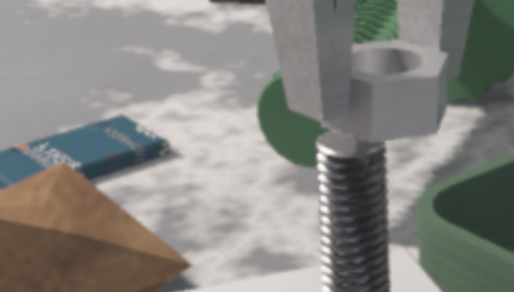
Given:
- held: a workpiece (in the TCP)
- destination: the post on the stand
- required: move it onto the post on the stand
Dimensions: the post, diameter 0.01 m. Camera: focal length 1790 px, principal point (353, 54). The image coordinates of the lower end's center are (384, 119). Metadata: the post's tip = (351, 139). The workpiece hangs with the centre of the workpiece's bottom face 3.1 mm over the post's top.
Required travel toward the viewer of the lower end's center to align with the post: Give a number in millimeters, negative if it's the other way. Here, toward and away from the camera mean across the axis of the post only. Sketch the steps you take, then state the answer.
Lower end at (384, 119), post at (351, 139)
Gap along the axis ≈ 3.1 mm
Pushed straight on, it lands at (385, 139)
Its miss has a component of 1.2 px toward the viewer
Scale that way ≈ 2.9 px/mm
Offset = 1.2 / 2.9 = 0.4 mm
=> -0.4
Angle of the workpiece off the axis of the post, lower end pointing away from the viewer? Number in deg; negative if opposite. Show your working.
Lower end at (384, 119)
10 mm back along its center line: (384, 50)
If it were straight, that would be at (382, 51)
The difference has a component of 0.9 px away from the viewer
At about 2.61 px/mm, that's 0.9 / 2.61 = 0.3 mm
Its upper end leans asin(0.3 / 10) = 2° that way, so its lower end points toward the viewer
=> -2
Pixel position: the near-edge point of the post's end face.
(351, 153)
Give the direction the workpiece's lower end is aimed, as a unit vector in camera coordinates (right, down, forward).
[0.00, 0.95, 0.32]
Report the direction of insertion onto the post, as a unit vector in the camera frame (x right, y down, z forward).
[0.04, 0.93, 0.36]
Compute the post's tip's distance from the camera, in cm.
24.8 cm
